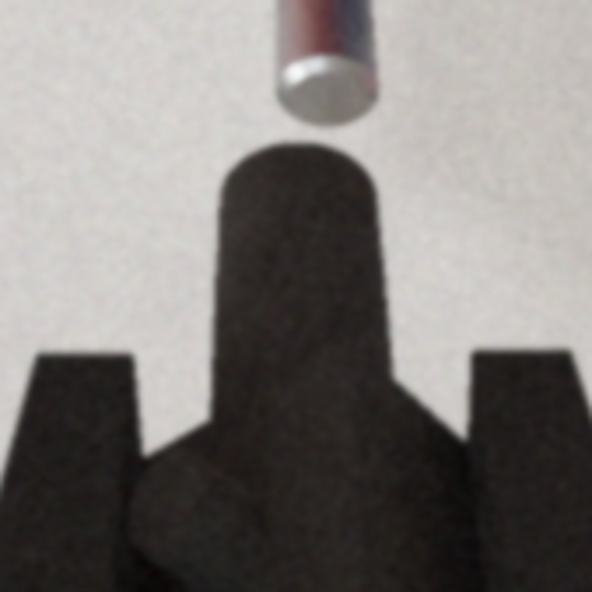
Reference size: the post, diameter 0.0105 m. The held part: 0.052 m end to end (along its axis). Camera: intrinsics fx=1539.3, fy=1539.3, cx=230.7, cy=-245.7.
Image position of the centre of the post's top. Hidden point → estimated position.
(328, 100)

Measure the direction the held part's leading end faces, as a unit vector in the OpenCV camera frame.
[0.02, -0.46, 0.89]

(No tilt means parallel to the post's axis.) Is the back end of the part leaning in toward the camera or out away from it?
toward

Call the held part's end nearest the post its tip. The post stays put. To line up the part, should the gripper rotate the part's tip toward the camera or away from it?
Rotate the tip 9° toward the camera.

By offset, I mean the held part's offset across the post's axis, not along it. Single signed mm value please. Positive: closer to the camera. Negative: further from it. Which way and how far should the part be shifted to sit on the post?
2.4

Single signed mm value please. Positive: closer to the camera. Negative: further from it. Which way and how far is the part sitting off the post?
-2.4

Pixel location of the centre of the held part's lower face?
(298, 200)

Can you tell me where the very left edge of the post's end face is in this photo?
(286, 101)

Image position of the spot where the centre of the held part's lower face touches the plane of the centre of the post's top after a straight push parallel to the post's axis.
(296, 117)

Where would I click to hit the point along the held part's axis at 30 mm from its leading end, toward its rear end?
(304, 476)
